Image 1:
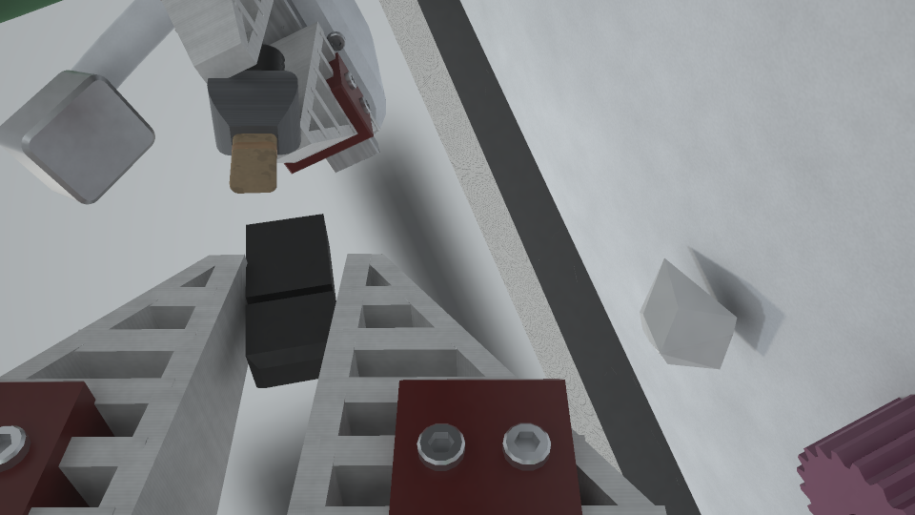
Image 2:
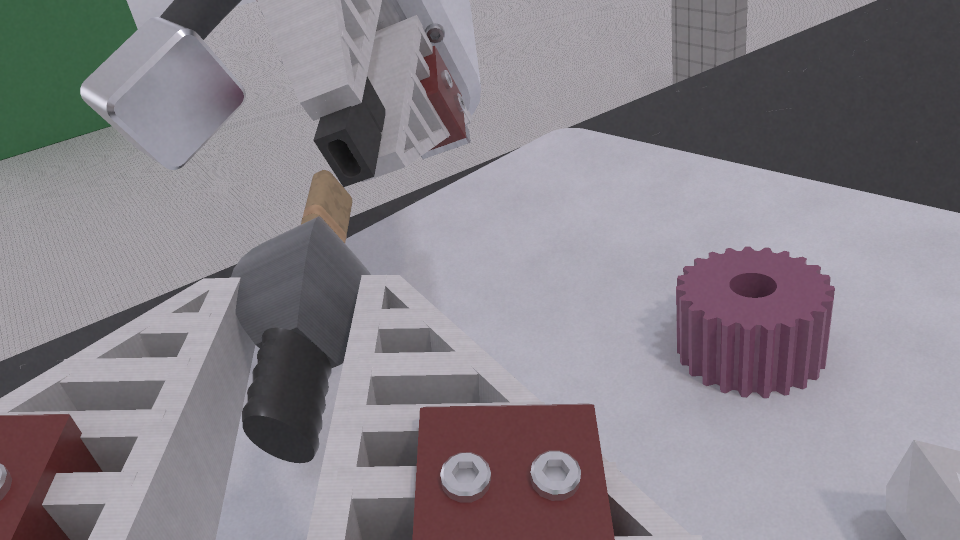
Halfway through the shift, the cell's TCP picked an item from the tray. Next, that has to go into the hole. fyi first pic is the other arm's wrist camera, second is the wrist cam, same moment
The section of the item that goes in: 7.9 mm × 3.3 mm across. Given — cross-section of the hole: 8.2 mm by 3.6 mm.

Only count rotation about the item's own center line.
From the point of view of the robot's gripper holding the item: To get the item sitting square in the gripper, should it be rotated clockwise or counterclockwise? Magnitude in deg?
28 degrees clockwise

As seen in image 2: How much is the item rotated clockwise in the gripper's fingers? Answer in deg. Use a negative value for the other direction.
-28

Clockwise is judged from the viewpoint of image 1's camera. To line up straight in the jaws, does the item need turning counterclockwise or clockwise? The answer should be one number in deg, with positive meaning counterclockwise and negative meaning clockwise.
28
